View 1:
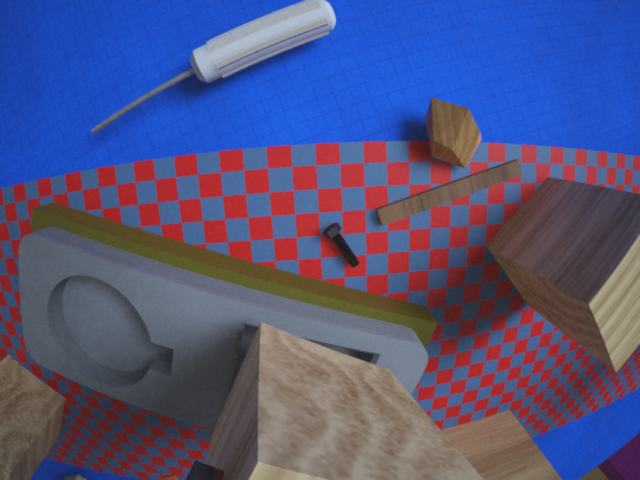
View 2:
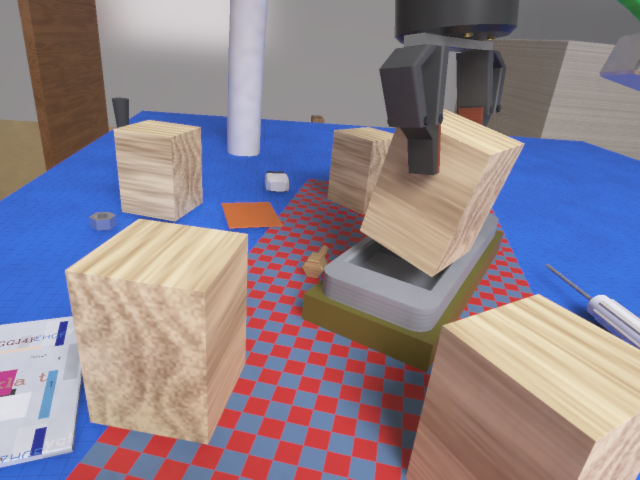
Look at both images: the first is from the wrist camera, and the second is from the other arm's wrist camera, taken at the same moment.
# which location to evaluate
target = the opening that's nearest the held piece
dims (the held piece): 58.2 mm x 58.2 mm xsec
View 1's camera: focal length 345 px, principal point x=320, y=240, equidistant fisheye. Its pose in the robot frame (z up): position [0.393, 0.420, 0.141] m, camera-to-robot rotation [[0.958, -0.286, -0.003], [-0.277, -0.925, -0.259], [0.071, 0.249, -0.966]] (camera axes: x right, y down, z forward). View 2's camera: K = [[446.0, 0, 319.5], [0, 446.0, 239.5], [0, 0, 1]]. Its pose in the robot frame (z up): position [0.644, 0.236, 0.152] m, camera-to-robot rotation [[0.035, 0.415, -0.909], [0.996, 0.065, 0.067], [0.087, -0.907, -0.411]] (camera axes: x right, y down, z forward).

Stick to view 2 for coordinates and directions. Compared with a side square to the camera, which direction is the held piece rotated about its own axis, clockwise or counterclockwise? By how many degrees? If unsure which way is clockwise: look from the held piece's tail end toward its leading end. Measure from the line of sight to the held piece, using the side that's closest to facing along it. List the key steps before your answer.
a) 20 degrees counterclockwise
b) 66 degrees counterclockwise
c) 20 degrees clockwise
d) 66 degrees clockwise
Across its leading end, its midline runs from x=382, y=220 to x=451, y=263
Square to the camera, that would run from x=377, y=225 to x=455, y=257
So it's rolled about 20° clockwise
Answer: c
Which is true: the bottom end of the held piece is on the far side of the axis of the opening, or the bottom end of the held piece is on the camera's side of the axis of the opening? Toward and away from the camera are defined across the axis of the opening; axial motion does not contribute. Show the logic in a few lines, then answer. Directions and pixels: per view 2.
View 2: leading end at x=415, y=241, opening at x=402, y=258
View 1: leading end at x=299, y=406, opening at x=293, y=394
Let g be the gap along the axis, d the offset away from view 2's camera, and s the offset to the right in view 2
s ≈ 6.9 mm
In view 2 it looks 13.6 mm out along the axis: 0.9 g + 0.43 d = 13.6
In view 1 it looks 2.2 mm across the axis (right is positive): -1.0 d - 0.02 s = 2.2
Solving: g = 16.2 mm, d = -2.3 mm
Answer: Camera's side
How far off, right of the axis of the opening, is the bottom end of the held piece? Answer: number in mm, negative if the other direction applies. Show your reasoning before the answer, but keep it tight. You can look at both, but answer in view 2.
Leading end at x=415, y=241, opening at x=402, y=258
Gap along the axis ≈ 16.2 mm
Pushed straight in, it lands at x=411, y=261
Its miss has a component of 9.8 px right
Scale that way ≈ 1.42 px/mm
Offset = 9.8 / 1.42 = 6.9 mm
Answer: 6.9
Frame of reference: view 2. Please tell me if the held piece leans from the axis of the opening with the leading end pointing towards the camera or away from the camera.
Away
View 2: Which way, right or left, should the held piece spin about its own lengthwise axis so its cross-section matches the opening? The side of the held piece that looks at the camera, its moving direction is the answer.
Right
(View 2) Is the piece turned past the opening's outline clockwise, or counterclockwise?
clockwise
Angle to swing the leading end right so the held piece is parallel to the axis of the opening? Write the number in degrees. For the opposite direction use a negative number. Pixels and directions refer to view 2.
11
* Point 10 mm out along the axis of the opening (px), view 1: x=294, y=408
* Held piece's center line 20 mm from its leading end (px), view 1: x=304, y=432
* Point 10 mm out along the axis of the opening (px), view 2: x=404, y=246
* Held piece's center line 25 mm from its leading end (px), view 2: x=429, y=210
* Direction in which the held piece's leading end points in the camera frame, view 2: [-0.25, 0.82, 0.51]
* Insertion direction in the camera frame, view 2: [-0.09, 0.91, 0.41]
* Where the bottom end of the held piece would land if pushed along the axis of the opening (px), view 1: x=298, y=383
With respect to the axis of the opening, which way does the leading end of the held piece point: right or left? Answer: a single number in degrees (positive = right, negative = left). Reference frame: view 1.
-5
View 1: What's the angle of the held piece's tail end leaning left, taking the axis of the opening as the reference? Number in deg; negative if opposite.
-5
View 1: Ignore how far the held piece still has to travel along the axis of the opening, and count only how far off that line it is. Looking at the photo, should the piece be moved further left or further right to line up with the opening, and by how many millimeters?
Further left, 2.3 mm
